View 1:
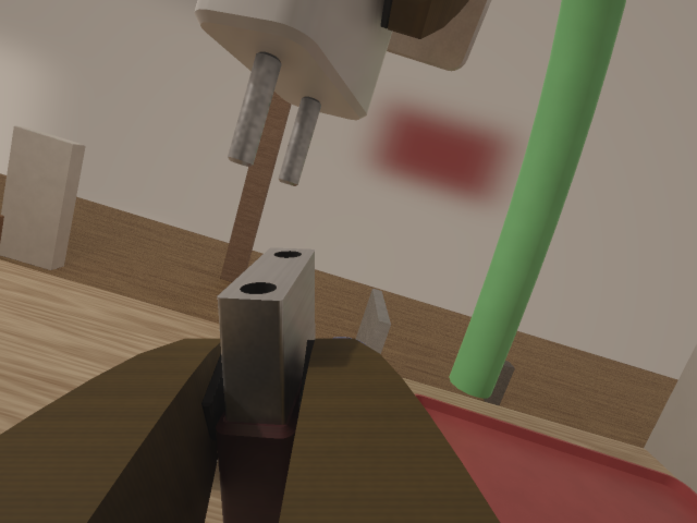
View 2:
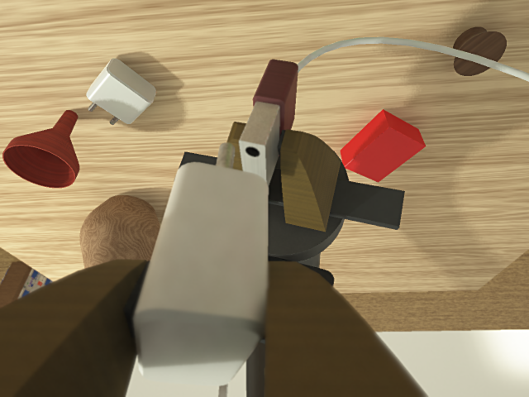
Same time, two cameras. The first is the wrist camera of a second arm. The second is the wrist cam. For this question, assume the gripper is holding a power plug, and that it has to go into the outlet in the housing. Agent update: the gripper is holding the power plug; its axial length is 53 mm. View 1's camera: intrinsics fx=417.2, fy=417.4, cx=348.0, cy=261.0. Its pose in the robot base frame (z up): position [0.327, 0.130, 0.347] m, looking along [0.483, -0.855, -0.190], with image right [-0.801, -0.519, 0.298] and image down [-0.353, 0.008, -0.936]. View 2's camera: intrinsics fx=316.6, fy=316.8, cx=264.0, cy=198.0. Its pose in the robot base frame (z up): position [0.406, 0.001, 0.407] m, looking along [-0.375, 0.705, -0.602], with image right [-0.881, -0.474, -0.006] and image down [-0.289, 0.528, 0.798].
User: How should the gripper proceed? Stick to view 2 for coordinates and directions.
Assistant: Swing the power plug's tail end 10.9° left and 15.9° away from the camera, pivoting on its tip. Roll it 14.4° counterclockwise, as seen from its tail end. Shift the power plug 0.0094 m right and 0.0125 m away from the camera. Then push it straight in.
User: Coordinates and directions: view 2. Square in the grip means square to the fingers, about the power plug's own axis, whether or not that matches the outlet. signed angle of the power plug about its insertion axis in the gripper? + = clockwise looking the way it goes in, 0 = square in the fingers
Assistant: +14.4°
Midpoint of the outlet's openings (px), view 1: (275, 268)
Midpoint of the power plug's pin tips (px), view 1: (266, 175)
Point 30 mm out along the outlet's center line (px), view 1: (269, 70)
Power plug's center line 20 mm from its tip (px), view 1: (296, 70)
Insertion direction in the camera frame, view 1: [-0.02, 0.96, 0.27]
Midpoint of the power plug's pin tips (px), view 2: (221, 171)
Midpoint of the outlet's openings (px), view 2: (254, 168)
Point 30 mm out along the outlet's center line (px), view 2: (226, 242)
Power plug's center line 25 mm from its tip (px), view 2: (211, 239)
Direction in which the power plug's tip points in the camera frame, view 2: [0.01, -0.73, 0.68]
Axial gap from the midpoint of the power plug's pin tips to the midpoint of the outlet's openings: 0.0140 m
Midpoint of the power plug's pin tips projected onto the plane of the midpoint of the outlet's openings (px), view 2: (236, 138)
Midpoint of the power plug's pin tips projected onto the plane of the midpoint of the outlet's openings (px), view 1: (268, 246)
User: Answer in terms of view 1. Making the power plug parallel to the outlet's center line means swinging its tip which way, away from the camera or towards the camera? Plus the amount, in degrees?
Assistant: 7.4° away
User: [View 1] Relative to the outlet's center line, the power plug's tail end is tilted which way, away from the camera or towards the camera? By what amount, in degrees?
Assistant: 7.4° away
